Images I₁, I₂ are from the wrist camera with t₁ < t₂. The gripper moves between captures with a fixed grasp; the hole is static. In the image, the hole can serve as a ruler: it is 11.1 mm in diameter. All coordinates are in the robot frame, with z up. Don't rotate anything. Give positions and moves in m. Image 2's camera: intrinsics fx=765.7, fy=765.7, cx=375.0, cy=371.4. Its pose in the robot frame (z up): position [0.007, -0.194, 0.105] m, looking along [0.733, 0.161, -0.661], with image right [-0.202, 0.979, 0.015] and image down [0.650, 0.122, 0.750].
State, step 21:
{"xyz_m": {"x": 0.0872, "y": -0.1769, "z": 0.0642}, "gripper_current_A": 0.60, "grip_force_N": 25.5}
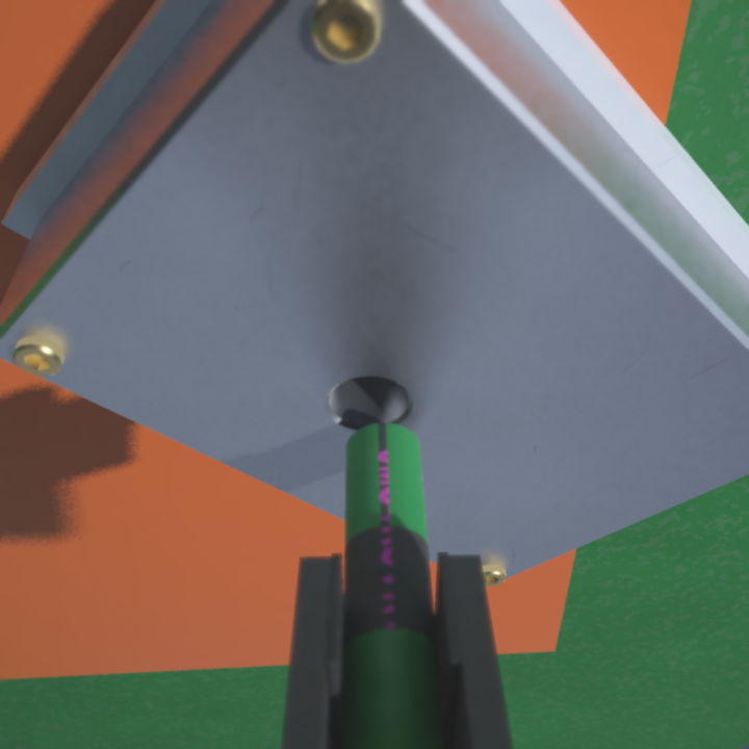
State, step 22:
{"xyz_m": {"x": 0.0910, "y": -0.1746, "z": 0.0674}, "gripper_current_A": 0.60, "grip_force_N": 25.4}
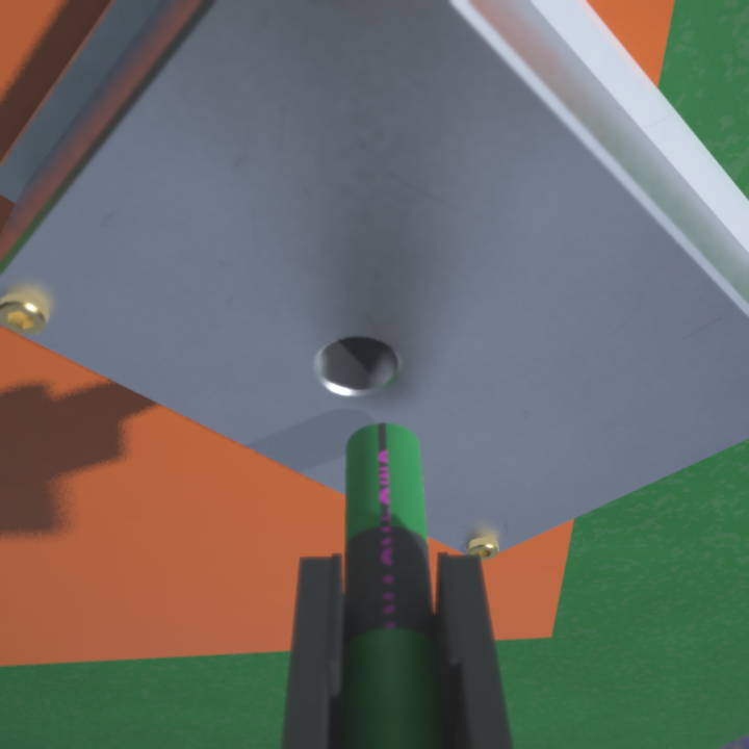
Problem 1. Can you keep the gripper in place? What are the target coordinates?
{"x": 0.0910, "y": -0.1746, "z": 0.0674}

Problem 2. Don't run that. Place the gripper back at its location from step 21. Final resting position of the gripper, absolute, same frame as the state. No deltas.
{"x": 0.0872, "y": -0.1769, "z": 0.0642}

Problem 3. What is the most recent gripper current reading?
0.60 A
